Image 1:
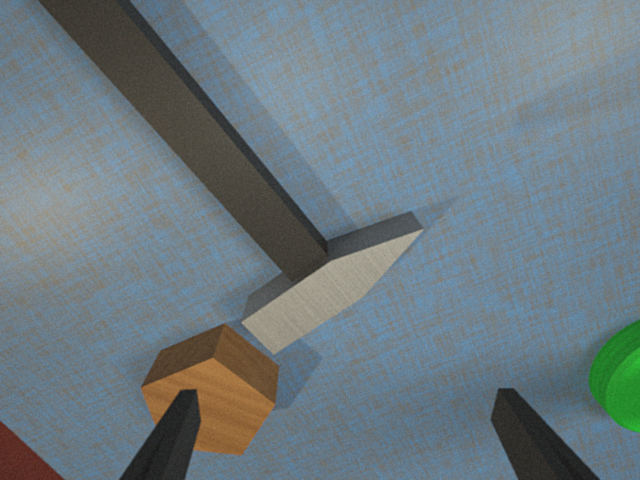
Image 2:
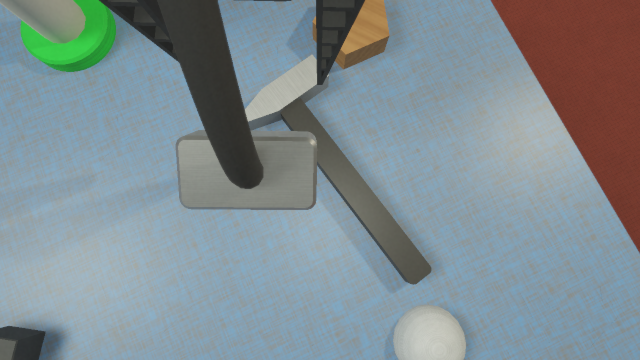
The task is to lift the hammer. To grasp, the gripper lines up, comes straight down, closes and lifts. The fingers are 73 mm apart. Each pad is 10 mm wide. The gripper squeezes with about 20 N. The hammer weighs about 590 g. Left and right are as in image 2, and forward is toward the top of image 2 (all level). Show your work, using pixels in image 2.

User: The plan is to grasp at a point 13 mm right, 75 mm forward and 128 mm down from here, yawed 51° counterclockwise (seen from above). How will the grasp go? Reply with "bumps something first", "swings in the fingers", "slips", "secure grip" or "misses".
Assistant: Open fingertips: [272, 86] and [317, 37]
Their height above the table: 10 mm
Way in: a finger hits the pentagonal block at [324, 25].
Answer: bumps something first
